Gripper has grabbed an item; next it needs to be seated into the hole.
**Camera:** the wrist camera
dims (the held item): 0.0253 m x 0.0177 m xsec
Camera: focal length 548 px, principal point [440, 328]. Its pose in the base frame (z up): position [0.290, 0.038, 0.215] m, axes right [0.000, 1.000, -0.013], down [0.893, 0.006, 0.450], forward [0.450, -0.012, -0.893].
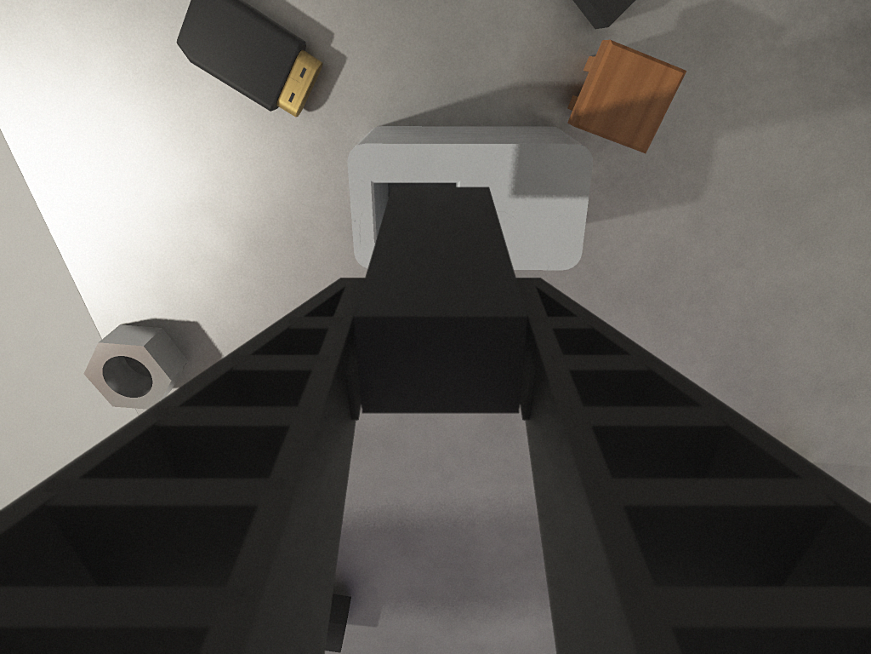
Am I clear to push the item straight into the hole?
Not yet. Swing the item's tail end 2° toward the top of the picture, pivoting on its tip. Move the item 8.1 mm to the left and 5.4 mm toward the bottom of the picture. Then slide it straight in.
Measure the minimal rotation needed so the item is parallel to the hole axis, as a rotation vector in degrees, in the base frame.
[1, -2, 0]
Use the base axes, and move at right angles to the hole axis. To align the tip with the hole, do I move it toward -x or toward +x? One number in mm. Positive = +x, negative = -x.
5.4
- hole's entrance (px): [416, 212]
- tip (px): [440, 219]
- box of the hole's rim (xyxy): [373, 183, 457, 241]
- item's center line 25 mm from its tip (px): [440, 254]
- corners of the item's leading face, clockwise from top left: [392, 186], [489, 186], [486, 250], [394, 250]
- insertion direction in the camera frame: [0.01, -0.45, 0.89]
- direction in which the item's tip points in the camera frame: [0.00, -0.49, 0.87]
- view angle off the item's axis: 18°
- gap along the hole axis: 27.2 mm
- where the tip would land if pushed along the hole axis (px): [441, 195]
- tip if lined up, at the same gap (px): [410, 239]
